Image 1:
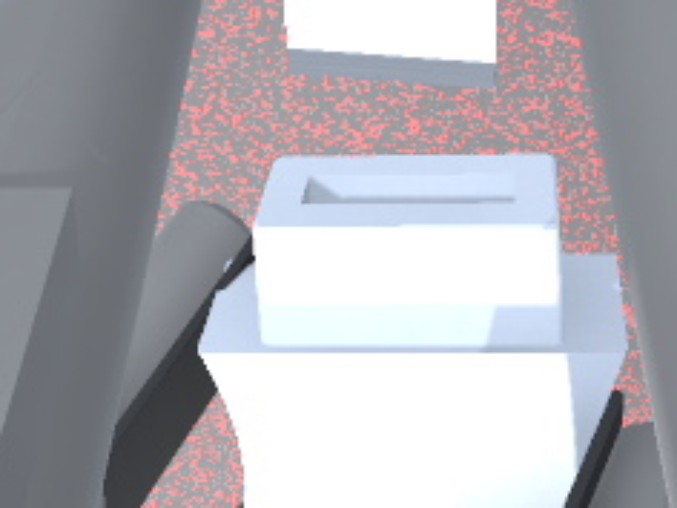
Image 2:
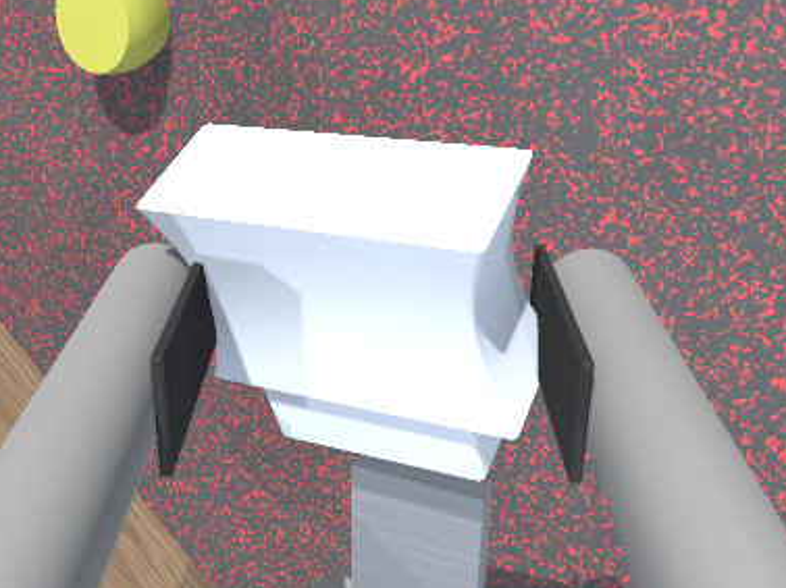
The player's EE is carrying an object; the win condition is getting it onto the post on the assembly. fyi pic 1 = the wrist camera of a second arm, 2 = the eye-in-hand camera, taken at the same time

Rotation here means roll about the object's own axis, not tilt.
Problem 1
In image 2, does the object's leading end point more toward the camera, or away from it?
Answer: Away

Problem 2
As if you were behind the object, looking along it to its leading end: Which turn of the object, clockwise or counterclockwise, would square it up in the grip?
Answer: Counterclockwise

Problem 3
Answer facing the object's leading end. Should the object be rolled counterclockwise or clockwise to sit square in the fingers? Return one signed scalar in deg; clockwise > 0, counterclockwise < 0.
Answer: 23

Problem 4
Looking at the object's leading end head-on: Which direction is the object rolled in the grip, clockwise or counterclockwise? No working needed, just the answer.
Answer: Counterclockwise
